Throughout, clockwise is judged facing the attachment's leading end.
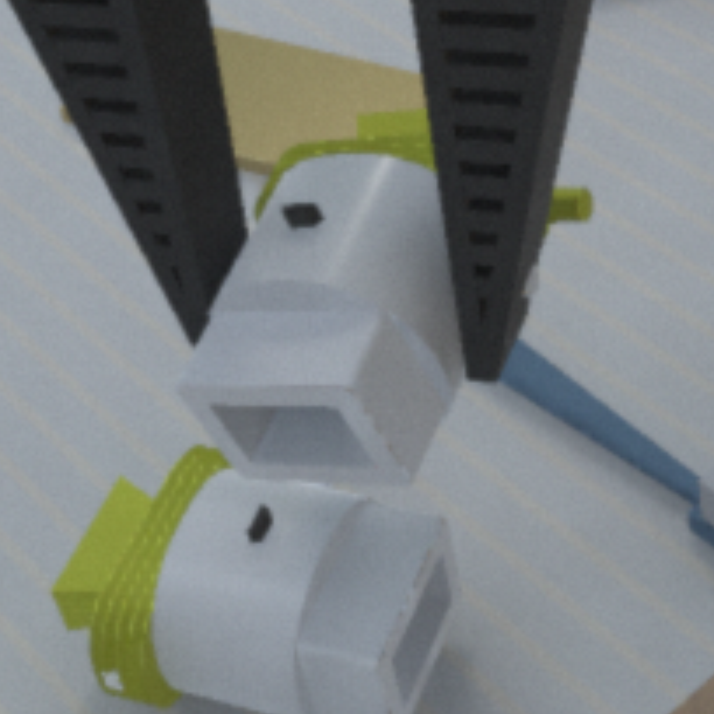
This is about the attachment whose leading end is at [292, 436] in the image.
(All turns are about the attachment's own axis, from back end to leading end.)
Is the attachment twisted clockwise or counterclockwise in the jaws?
Counterclockwise
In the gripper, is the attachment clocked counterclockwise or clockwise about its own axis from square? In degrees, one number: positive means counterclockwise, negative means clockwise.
15
